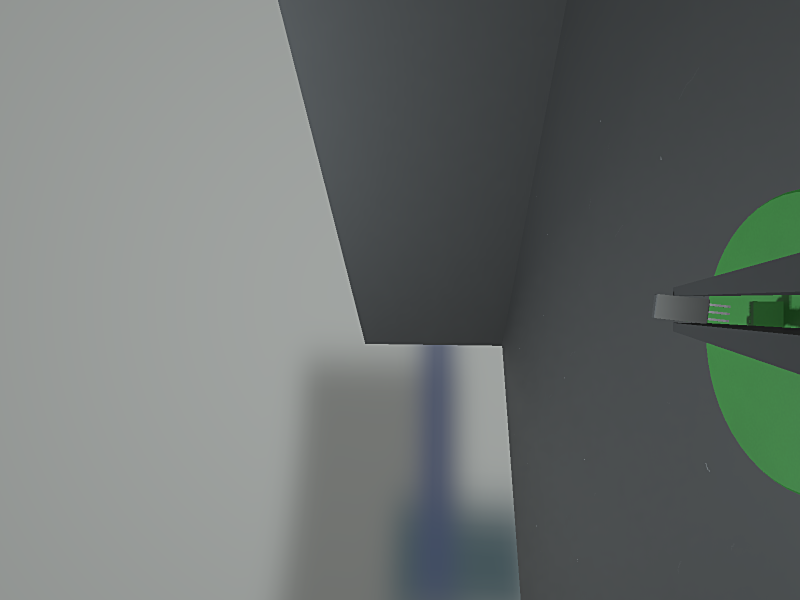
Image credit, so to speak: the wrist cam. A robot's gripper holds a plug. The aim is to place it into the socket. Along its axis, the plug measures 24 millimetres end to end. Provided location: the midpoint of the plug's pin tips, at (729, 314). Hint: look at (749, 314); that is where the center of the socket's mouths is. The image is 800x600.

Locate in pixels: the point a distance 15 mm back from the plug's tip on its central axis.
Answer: (681, 308)
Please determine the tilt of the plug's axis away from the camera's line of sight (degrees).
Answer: 69
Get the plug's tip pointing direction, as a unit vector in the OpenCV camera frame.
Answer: [0.97, 0.11, -0.23]
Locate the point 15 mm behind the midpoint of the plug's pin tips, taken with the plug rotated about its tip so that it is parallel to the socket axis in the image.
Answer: (684, 313)
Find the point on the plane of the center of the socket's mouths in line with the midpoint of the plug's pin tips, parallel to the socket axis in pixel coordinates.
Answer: (749, 314)
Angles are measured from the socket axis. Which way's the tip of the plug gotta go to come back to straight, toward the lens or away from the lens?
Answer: Away
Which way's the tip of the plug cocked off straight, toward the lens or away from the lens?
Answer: Toward
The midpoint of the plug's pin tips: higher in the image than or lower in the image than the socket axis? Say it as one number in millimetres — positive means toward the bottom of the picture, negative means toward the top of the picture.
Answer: 0
